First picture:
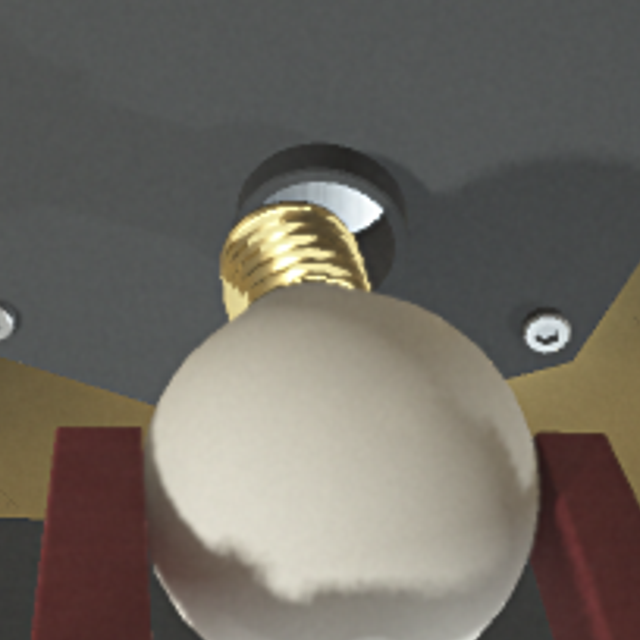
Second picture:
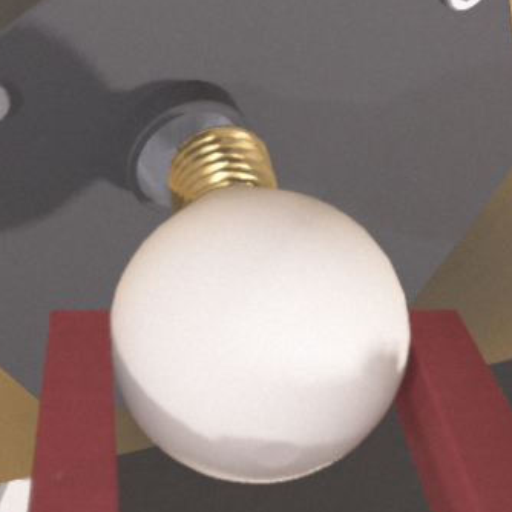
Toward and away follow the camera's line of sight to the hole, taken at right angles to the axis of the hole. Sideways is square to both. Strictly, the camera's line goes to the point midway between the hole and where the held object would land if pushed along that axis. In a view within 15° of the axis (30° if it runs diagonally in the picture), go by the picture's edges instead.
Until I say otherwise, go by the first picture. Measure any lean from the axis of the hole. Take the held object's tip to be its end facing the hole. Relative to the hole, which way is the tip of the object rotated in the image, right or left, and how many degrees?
Left, 11 degrees
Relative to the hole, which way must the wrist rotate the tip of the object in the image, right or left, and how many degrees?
Right, 11 degrees
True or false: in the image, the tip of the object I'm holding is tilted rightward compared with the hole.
False
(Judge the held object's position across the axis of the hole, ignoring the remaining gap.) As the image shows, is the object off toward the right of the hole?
No
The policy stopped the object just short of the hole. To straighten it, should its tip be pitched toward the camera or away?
Its tip should be pitched away from the camera.
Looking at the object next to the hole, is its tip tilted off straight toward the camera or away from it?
Its tip is tilted off toward the camera.
